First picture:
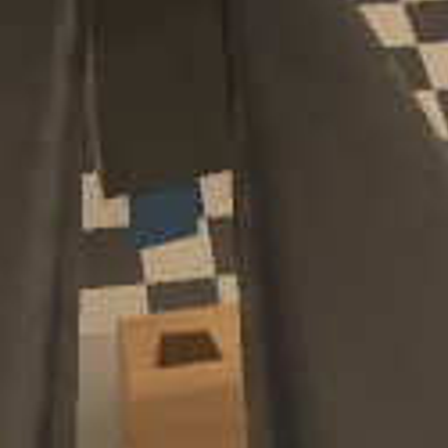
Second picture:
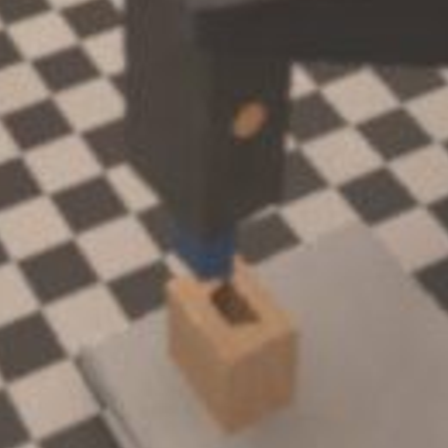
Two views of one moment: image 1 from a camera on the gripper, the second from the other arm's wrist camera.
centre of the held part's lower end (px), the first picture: (161, 230)
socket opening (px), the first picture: (184, 347)
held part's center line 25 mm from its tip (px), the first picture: (151, 37)
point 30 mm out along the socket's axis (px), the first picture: (187, 124)
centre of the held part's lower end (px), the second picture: (200, 262)
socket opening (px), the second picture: (231, 304)
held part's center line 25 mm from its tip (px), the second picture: (206, 77)
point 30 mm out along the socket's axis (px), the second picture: (235, 92)
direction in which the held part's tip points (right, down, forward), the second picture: [0.00, 0.73, 0.68]
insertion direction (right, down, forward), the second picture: [0.02, 0.75, 0.66]
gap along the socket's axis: 11 mm
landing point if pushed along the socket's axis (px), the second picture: (200, 333)
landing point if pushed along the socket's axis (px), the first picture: (161, 306)
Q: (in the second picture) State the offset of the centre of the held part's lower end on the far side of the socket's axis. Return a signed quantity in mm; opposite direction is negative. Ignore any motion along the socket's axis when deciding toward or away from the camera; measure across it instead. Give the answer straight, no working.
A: -4
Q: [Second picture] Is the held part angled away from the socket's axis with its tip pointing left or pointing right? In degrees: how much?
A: left, 1 degree
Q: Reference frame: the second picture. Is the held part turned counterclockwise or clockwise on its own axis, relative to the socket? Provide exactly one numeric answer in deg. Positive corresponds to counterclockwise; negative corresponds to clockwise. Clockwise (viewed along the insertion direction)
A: 6
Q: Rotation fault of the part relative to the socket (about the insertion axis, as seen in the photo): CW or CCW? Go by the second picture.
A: CCW
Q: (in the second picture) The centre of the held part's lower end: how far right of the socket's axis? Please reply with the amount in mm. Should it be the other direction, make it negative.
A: -3
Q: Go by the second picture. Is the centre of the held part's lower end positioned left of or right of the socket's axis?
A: left
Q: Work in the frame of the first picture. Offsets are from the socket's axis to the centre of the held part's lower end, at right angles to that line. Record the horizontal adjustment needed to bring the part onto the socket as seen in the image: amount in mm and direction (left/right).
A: 2 mm right
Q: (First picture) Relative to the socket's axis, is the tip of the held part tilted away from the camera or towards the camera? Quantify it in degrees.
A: away, 1 degree
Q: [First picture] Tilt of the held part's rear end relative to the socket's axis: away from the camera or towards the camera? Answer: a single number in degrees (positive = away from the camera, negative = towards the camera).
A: -1
